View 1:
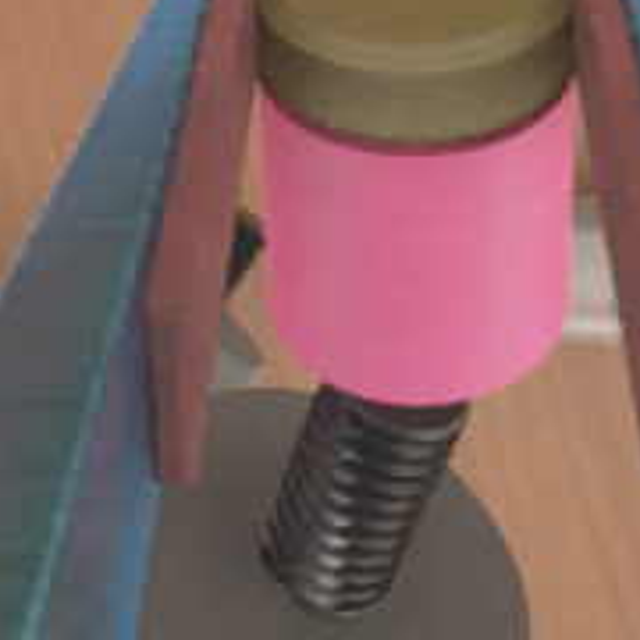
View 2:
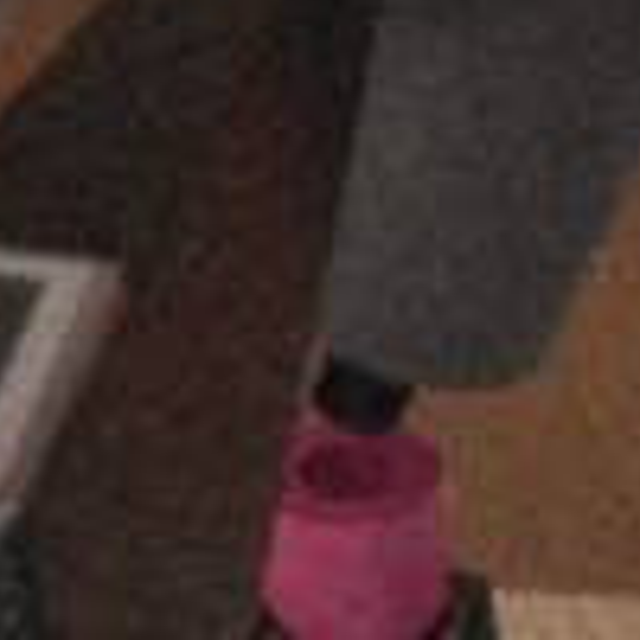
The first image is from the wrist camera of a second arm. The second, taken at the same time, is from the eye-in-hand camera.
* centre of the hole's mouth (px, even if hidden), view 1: [418, 288]
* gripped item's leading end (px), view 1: [403, 375]
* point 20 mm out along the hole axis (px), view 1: [421, 528]
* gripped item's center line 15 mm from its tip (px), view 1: [330, 545]
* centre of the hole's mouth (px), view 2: [347, 470]
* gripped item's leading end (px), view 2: [354, 408]
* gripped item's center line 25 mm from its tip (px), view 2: [434, 227]
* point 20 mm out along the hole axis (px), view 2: [337, 319]
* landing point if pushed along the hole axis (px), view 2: [358, 465]
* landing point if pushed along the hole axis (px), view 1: [402, 278]
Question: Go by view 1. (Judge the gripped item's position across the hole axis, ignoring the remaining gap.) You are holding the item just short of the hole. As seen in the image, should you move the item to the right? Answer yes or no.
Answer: Yes
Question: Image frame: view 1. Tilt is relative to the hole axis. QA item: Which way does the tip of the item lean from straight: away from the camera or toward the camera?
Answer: The tip leans 2° away from the camera.
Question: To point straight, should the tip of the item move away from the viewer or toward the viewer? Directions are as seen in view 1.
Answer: toward
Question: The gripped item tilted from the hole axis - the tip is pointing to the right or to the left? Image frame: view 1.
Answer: right
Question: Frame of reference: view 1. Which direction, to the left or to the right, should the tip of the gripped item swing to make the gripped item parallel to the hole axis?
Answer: left
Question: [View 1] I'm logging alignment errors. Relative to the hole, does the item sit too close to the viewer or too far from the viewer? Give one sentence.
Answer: It sits too far from the viewer.
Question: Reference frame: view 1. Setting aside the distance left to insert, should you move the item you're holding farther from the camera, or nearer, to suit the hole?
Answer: Nearer
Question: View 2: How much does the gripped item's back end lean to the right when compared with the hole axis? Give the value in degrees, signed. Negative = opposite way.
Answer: 20
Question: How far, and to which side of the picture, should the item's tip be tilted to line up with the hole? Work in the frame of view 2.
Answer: 20° to the right
